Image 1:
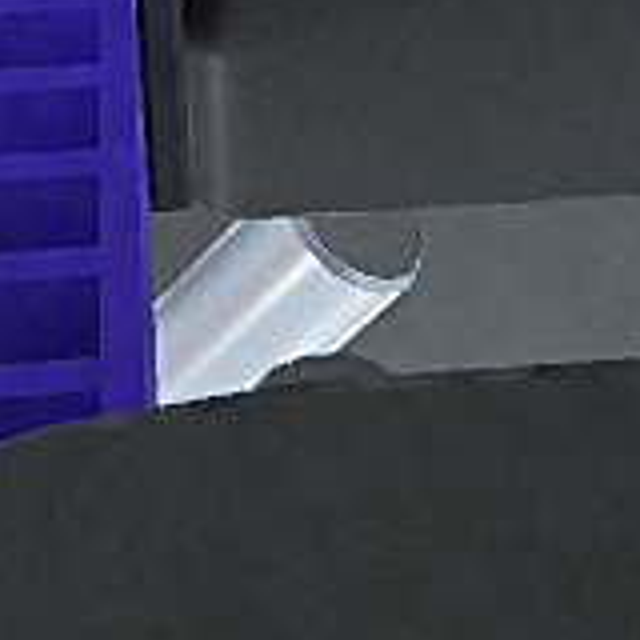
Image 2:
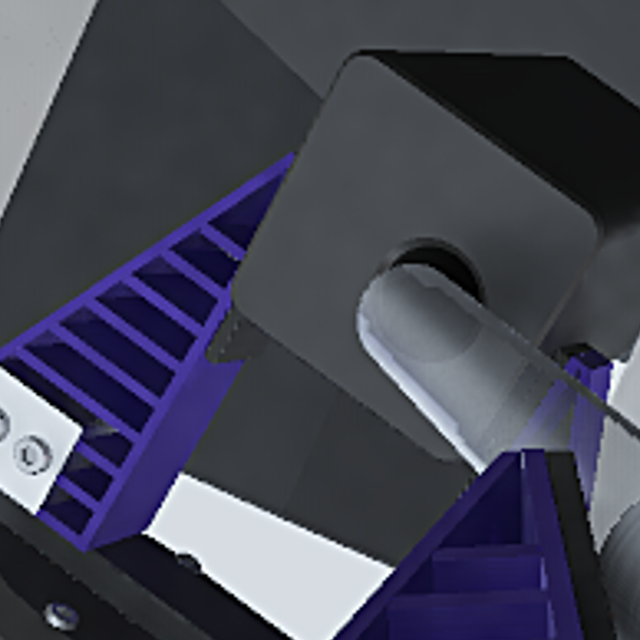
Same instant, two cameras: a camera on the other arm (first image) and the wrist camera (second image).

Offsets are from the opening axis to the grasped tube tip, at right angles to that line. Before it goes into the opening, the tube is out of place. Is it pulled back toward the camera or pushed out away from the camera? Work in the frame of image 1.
Pushed out

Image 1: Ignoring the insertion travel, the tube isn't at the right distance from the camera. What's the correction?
Bring it closer to the camera.

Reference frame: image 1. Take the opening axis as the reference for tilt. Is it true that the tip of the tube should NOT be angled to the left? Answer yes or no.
no

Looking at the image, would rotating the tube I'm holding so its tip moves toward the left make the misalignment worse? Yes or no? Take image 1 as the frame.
No

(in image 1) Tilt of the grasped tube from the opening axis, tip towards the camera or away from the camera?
Towards

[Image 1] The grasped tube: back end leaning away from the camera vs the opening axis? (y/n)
Yes
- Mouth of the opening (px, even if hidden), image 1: (390, 74)
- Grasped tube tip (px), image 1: (360, 214)
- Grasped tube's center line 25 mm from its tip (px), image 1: (191, 375)
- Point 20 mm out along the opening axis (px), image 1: (389, 289)
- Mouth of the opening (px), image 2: (428, 301)
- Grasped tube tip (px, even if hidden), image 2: (407, 316)
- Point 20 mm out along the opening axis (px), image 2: (368, 323)
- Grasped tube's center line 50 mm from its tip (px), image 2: (546, 444)
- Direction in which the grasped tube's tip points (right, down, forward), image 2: [-0.33, -0.44, 0.84]
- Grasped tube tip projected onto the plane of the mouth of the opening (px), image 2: (446, 301)
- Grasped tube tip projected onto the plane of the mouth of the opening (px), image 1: (359, 65)

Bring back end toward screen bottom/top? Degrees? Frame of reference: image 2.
Toward screen top, 18°

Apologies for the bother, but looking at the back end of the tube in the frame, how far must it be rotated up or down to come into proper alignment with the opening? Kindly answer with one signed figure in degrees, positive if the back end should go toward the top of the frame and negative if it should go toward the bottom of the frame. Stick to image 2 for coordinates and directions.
+18°
